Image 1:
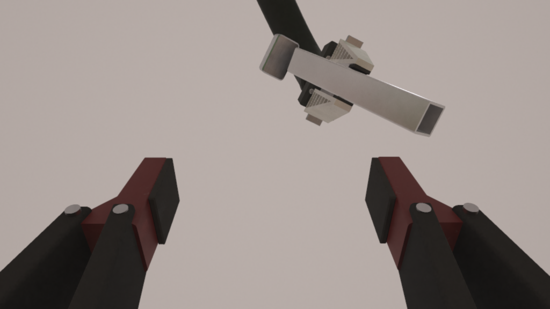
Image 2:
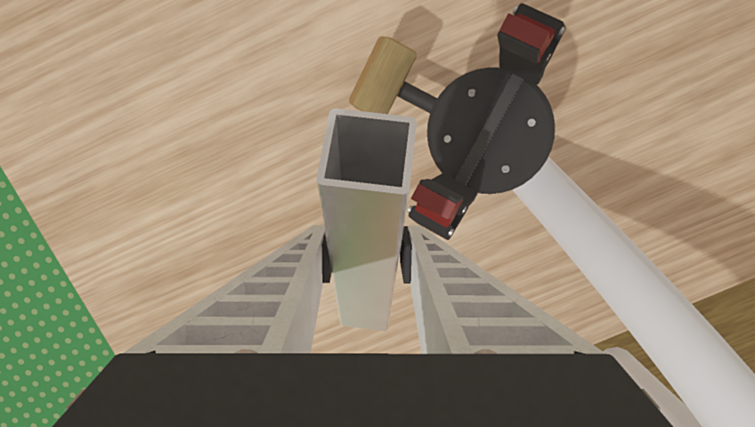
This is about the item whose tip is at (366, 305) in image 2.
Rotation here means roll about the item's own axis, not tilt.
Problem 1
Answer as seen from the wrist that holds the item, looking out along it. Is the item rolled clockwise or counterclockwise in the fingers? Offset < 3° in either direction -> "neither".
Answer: clockwise
